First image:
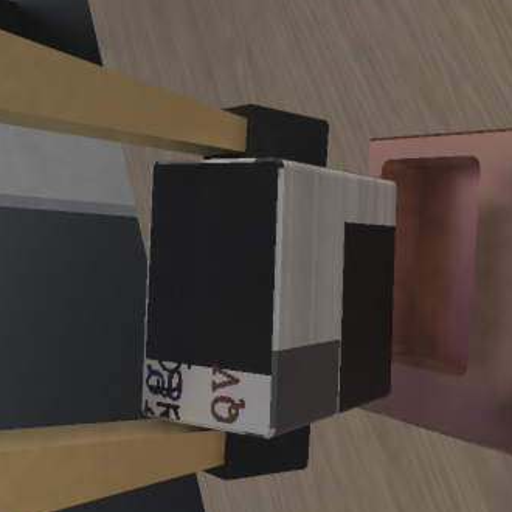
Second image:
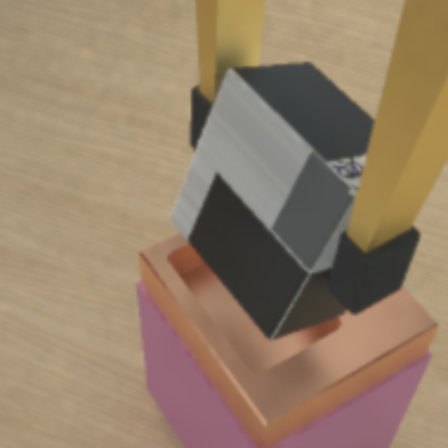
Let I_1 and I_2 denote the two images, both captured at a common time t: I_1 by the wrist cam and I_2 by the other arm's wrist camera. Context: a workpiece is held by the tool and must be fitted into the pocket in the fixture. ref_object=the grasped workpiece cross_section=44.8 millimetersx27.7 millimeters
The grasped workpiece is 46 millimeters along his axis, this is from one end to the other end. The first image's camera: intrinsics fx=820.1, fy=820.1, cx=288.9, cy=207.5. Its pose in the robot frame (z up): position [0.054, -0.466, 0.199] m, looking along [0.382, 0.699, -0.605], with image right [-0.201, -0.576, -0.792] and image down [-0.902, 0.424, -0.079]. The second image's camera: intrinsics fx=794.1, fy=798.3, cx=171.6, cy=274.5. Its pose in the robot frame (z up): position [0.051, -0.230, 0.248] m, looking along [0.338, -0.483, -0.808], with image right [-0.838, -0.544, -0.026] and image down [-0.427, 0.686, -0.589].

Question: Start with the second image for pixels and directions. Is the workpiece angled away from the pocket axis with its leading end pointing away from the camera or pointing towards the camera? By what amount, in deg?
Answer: towards, 13°

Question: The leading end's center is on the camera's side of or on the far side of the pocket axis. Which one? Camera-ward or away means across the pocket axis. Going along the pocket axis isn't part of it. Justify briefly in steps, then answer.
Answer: The second image: leading end at [255, 266], pocket at [251, 289]
The first image: leading end at [335, 284], pocket at [421, 261]
Let g be the gap along the axis, d the offset away from the second image's camera, and s the offset to the right in the second image
s ≈ 0.3 mm
In the second image it looks 6.0 mm out along the axis: 0.58 g + 0.82 d = 6.0
In the first image it looks 18.0 mm out along the axis: 0.69 g - 0.47 d - 0.55 s = 18.0
Solving: g = 21.1 mm, d = -7.6 mm
=> camera's side

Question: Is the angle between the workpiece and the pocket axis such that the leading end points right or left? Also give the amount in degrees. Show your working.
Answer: Leading end at [255, 266]
30 mm back along its center line: [302, 175]
If it were straight, that would be at [262, 186]
The difference has a component of 38.7 px right
At about 4.38 px/mm, that's 38.7 / 4.38 = 8.8 mm
Its tail end leans asin(8.8 / 30) = 17° that way, so its leading end points left
=> left, 17°

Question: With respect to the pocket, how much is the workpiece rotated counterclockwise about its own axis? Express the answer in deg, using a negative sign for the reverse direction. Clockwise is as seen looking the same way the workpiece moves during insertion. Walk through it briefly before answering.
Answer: Across its leading end, its midline runs from [207, 211] to [307, 327]
Matched to the pocket, that would run from [210, 210] to [305, 327]
So it's rolled about 2° counterclockwise
=> 2
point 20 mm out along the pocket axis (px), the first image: [355, 257]
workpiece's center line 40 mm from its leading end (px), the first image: [226, 291]
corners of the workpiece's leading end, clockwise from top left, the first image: [286, 184], [394, 183], [388, 394], [279, 379]
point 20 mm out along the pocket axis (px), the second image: [255, 245]
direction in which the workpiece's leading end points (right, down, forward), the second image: [-0.30, 0.69, 0.66]
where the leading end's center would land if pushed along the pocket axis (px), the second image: [250, 311]
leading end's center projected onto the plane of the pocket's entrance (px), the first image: [405, 287]

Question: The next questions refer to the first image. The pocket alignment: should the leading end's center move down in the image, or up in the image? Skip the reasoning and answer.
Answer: up

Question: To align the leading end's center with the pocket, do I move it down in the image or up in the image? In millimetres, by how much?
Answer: up, 5.9 mm
